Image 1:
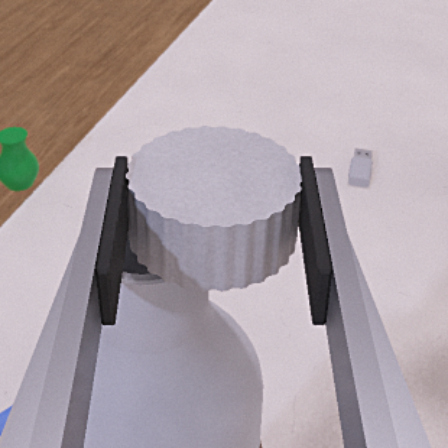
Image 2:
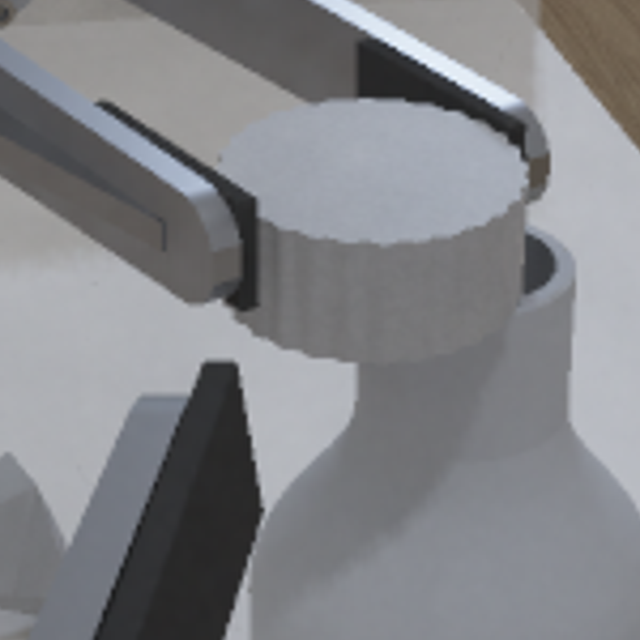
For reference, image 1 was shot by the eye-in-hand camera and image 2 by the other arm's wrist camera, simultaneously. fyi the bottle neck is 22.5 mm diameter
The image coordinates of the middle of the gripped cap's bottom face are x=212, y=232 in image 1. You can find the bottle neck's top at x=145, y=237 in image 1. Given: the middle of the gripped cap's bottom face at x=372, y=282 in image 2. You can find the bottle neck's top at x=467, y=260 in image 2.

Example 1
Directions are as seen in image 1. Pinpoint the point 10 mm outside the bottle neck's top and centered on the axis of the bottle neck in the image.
x=143, y=192
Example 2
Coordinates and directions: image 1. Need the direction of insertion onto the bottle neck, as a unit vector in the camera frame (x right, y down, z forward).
[-0.01, 0.84, 0.54]
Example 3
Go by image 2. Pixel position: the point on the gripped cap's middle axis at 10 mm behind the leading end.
x=374, y=194
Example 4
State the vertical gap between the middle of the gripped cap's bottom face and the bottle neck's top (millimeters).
1.1 mm
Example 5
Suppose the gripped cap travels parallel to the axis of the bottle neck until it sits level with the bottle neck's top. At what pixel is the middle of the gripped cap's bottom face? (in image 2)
x=372, y=292
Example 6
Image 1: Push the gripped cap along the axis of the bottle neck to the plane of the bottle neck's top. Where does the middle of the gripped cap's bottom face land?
x=212, y=237
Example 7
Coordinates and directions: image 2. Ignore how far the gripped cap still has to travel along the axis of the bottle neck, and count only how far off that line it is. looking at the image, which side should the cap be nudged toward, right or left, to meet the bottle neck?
right
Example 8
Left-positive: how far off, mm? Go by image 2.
9.4 mm
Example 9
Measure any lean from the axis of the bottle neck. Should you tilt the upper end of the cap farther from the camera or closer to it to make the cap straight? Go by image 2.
farther
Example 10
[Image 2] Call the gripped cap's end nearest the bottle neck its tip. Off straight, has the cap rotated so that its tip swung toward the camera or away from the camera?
Away from the camera
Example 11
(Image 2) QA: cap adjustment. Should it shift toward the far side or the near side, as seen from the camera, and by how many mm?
Far side, 7.1 mm
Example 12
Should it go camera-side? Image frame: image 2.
No.
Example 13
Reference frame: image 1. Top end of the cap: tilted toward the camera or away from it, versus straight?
Away
